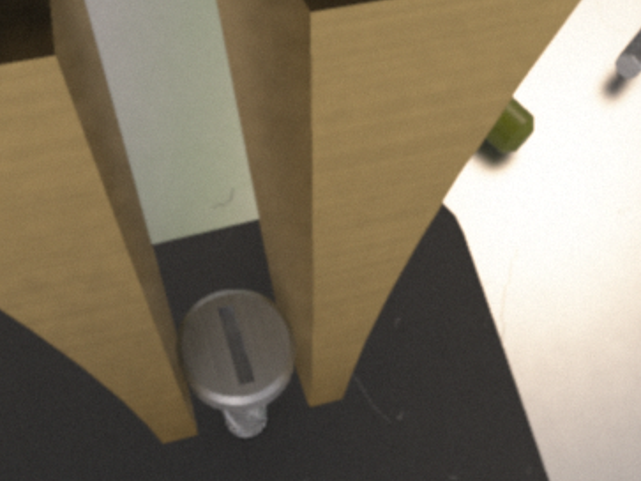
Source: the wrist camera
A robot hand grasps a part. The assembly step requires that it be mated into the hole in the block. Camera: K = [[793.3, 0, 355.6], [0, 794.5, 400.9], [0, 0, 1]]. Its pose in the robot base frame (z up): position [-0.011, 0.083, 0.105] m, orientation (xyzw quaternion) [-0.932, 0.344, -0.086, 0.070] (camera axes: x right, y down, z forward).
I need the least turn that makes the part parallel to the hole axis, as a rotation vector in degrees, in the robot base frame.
[0, 0, 0]
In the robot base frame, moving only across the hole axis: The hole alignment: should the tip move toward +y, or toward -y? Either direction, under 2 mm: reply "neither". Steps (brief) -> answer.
Move to the right ≈ 0.0 mm, along [0.75, -0.66, 0.00]
Move toward the bottom of the picture ≈ 0.0 mm, along [-0.66, -0.75, 0.00]
y: 0.0 × -0.66 + 0.0 × -0.75 = 0.0 mm
Answer: neither
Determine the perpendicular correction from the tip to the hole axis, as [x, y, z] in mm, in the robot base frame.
[0.0, 0.0, 0.0]
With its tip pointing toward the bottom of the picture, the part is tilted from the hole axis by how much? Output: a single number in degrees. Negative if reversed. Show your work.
Tip at (246, 417)
30 mm back along its center line: (239, 372)
If it were straight, that would be at (239, 371)
The difference has a component of 0.5 px toward the bottom of the picture
At about 8.93 px/mm, that's 0.5 / 8.93 = 0.1 mm
Its rear end leans asin(0.1 / 30) = 0° that way
Answer: 0
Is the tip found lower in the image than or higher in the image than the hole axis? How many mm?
0.0 mm
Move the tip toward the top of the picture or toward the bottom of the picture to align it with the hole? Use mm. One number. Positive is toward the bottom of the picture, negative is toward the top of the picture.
0.0
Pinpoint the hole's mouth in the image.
(246, 418)
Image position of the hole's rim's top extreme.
(246, 397)
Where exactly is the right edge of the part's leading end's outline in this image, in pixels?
(266, 418)
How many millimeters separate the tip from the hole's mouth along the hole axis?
Hard to tell from nearly end-on: probably 0 to 5 mm. A side view would settle it.
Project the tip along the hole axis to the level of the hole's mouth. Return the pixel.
(246, 418)
